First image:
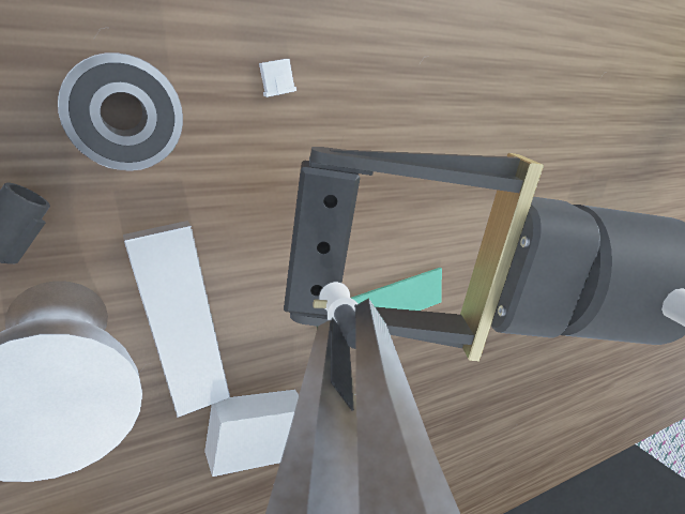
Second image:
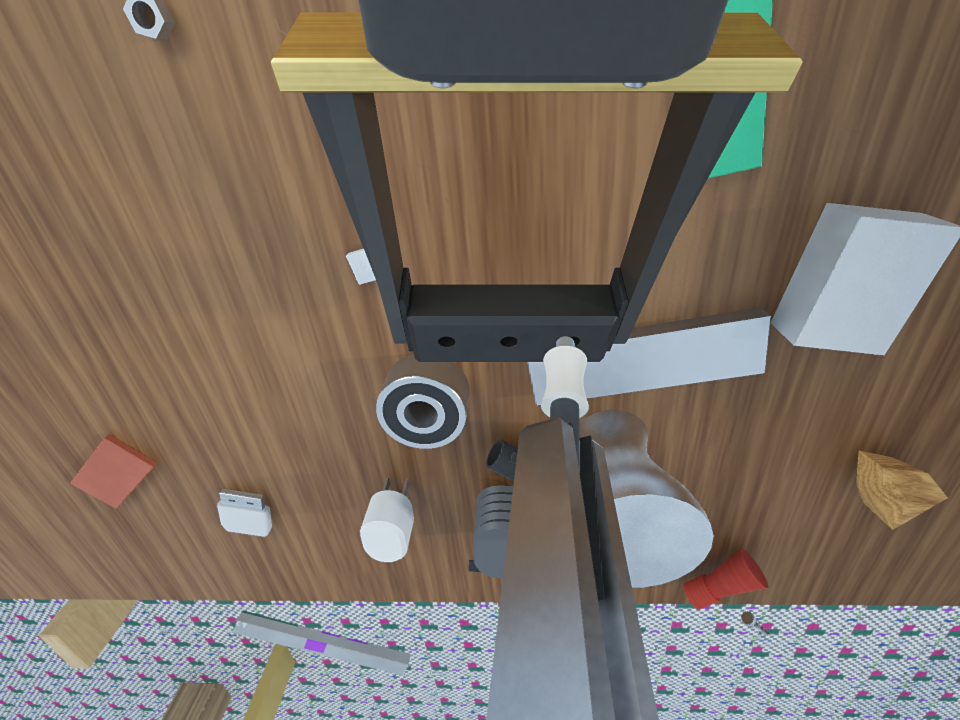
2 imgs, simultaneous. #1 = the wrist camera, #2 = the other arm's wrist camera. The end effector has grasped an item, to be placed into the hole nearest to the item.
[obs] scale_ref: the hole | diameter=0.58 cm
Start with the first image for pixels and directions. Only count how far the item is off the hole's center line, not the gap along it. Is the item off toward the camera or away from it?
toward
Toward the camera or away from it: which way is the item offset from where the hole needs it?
Toward
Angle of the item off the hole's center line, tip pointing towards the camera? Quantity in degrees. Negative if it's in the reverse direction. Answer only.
-6
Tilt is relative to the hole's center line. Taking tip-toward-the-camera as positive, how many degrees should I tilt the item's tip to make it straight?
6 degrees
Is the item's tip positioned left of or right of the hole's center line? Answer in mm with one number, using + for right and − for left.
6
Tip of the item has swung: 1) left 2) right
1
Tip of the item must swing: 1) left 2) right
2
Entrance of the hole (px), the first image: (317, 290)
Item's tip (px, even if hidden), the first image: (330, 290)
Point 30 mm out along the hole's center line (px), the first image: (317, 326)
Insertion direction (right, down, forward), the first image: [-0.06, -0.39, 0.92]
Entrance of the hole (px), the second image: (571, 342)
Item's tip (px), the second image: (565, 342)
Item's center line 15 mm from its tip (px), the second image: (564, 377)
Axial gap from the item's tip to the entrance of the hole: 4 mm
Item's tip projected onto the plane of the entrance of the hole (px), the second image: (563, 331)
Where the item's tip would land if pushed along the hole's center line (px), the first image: (330, 285)
